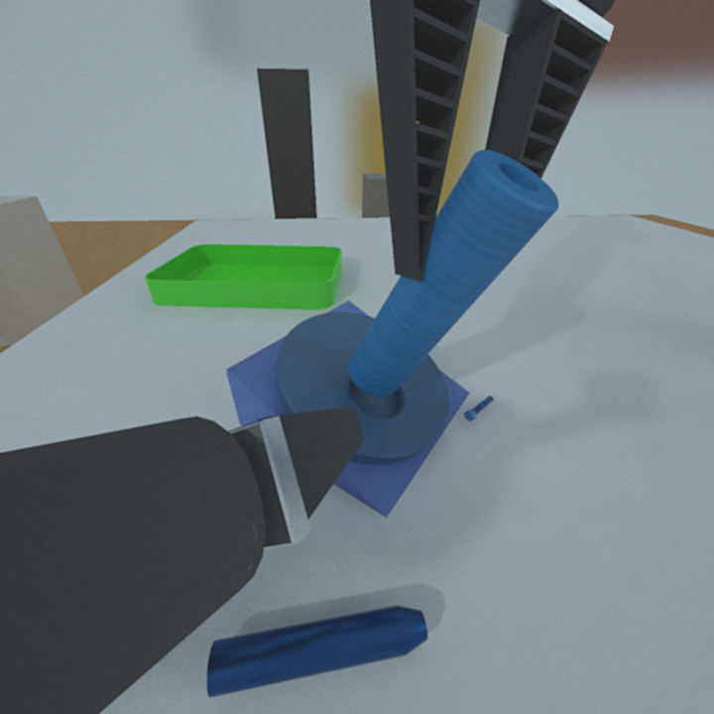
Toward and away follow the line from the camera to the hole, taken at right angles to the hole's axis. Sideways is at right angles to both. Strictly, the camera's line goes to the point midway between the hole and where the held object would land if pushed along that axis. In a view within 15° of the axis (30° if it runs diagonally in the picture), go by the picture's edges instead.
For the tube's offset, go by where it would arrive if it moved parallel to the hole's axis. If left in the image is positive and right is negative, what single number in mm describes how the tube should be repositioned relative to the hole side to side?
-8.7 mm
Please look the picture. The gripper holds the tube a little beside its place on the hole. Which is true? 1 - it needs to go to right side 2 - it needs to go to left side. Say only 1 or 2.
1
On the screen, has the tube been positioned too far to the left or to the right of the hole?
It has been positioned too far to the left.
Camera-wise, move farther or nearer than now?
Nearer
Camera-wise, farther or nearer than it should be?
Farther
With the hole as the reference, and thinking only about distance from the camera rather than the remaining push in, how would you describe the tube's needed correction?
Closer to the camera
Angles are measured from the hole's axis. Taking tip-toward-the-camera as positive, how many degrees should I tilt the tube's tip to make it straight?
5 degrees
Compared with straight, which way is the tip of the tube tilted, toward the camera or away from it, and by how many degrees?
Away from the camera, 5°
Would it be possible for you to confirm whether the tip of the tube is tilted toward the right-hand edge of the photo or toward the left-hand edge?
It is tilted toward the left-hand edge.
